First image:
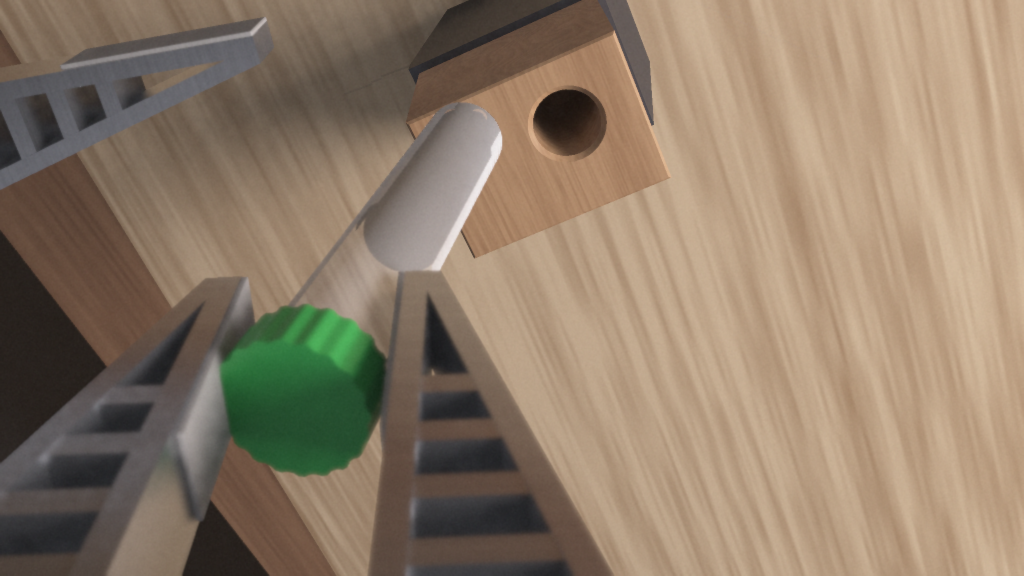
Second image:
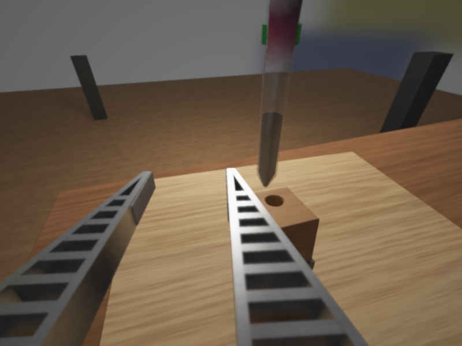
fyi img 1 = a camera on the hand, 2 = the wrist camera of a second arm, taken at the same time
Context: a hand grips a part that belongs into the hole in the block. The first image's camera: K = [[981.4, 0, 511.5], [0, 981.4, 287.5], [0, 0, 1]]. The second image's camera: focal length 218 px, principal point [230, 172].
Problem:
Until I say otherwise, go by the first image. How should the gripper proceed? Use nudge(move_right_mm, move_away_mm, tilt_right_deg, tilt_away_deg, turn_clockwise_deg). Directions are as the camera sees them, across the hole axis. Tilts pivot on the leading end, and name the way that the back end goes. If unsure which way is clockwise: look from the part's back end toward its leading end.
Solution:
nudge(20.1, 12.4, 11, -1, 0)
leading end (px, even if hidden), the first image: [478, 117]
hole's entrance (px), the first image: [567, 124]
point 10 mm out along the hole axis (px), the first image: [570, 136]
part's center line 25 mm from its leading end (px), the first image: [452, 158]
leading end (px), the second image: [265, 186]
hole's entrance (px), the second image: [274, 200]
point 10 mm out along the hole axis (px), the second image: [275, 191]
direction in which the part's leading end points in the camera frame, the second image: [0.02, 0.78, 0.63]
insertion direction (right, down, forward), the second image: [0.04, 0.88, 0.47]
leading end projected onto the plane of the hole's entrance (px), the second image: [263, 214]
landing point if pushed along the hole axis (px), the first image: [479, 84]

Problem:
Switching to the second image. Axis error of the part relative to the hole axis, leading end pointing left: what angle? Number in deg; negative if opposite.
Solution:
+3

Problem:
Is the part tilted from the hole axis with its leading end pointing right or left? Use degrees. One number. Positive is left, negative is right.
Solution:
+3

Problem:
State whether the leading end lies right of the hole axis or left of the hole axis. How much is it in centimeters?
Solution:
0.88 cm left

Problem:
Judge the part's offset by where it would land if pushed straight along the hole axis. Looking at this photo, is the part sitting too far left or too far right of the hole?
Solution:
It's sitting too far left.
